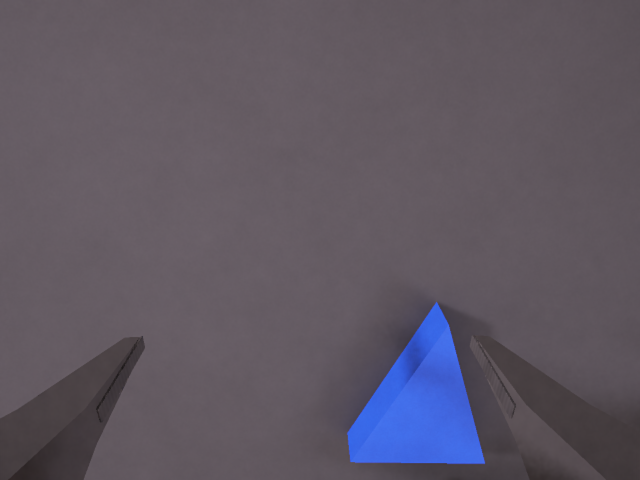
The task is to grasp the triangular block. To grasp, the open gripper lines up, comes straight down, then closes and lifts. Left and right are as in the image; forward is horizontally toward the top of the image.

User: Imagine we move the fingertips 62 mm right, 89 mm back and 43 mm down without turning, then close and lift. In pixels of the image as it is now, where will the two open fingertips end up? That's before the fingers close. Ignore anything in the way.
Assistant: [331, 426] and [531, 424]

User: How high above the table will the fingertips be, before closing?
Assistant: 22 mm

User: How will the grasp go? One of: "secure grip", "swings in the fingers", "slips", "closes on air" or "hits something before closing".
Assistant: closes on air

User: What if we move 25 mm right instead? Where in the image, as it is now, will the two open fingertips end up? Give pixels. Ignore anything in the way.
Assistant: [223, 340] and [546, 339]

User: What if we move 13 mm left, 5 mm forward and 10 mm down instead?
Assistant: [113, 310] and [424, 310]
